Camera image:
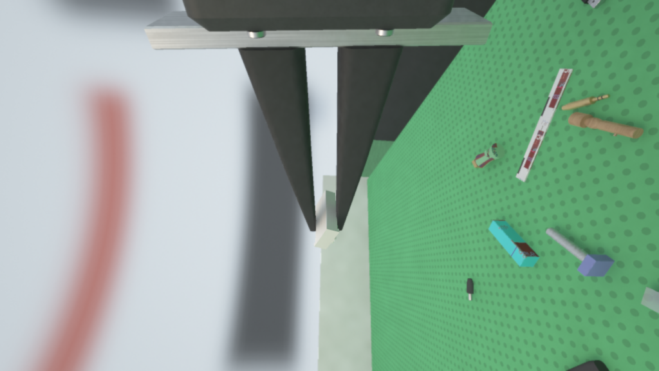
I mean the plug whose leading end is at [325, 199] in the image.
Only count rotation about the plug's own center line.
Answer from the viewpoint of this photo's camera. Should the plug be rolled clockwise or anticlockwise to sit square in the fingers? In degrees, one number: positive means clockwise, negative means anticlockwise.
-25

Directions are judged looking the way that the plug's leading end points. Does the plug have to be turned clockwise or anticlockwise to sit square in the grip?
anticlockwise

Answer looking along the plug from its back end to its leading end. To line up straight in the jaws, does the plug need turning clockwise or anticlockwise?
anticlockwise

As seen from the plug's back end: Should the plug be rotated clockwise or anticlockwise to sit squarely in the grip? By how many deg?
anticlockwise, 25 degrees
